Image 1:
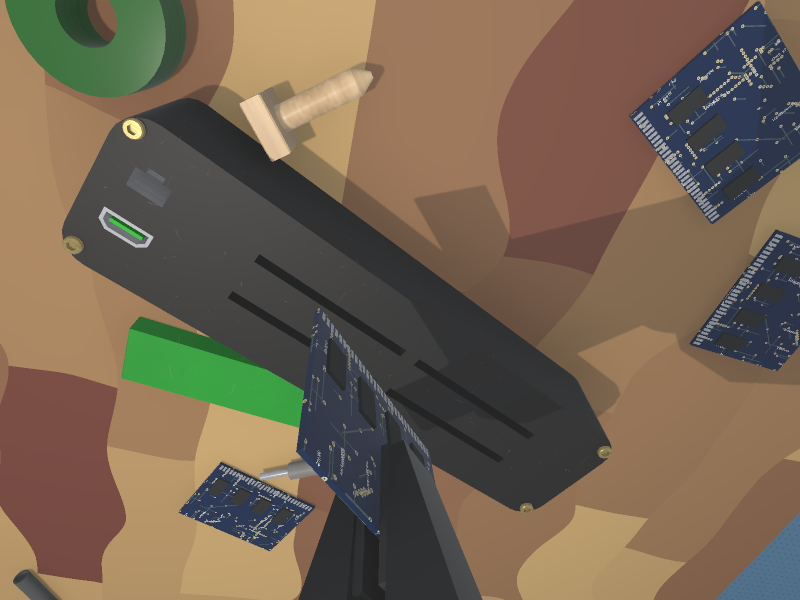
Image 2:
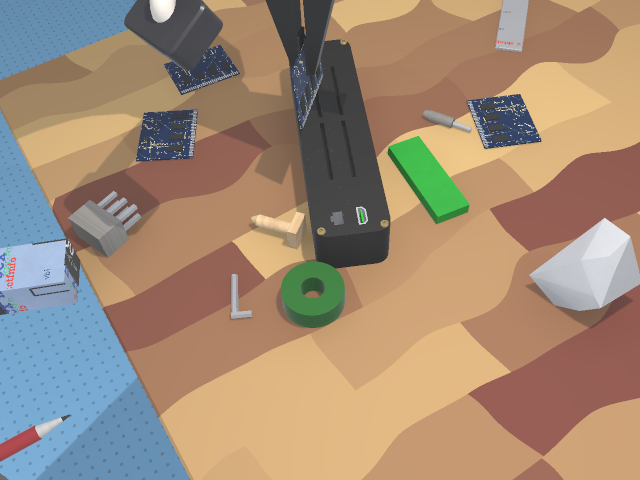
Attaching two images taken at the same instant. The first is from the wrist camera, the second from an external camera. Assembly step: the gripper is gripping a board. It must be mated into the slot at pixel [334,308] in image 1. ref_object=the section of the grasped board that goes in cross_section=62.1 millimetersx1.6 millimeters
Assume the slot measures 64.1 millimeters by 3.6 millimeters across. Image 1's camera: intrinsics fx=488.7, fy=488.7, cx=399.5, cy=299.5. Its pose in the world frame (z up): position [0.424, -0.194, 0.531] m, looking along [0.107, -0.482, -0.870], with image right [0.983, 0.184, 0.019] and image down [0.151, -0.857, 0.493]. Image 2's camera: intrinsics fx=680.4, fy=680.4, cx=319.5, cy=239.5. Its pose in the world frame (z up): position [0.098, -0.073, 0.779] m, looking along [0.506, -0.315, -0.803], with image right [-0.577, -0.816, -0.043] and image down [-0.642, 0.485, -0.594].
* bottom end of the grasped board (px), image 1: (377, 387)
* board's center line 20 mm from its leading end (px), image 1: (381, 435)
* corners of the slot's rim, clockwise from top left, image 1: (259, 254), (406, 350), (400, 356), (253, 261)
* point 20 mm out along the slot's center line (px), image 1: (328, 339)
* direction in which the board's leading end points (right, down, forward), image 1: [-0.09, -0.46, 0.88]
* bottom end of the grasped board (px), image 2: (312, 101)
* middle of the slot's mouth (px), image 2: (326, 150)
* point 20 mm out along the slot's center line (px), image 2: (325, 132)
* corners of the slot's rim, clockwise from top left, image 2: (319, 123), (323, 122), (333, 179), (329, 180)
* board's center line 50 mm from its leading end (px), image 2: (303, 48)
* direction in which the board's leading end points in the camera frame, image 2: [0.12, 0.61, 0.78]
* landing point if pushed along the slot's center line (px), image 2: (314, 138)
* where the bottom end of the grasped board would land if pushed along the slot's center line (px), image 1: (379, 316)
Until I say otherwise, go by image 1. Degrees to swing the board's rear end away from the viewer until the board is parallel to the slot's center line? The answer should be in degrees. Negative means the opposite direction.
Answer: 3
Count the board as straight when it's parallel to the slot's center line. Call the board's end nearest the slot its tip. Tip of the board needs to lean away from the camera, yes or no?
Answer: No
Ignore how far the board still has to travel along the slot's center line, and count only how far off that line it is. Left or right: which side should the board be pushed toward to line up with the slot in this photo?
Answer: left
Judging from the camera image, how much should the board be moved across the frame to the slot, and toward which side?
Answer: 16.6 mm toward the left
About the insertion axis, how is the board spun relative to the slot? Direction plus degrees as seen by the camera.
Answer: CW 22°
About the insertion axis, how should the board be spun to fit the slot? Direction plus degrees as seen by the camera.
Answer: CCW 22°
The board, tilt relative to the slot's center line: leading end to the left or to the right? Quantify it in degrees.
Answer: left, 4°
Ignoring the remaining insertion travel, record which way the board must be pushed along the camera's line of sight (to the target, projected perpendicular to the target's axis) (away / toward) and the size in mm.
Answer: Toward, 1.2 mm
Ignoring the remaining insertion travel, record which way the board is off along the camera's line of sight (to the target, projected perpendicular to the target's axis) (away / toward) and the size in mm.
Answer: Away, 1.2 mm
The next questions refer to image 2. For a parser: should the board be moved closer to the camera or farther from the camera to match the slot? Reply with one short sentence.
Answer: It should be moved closer to the camera.
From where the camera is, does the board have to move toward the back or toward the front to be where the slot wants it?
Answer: front
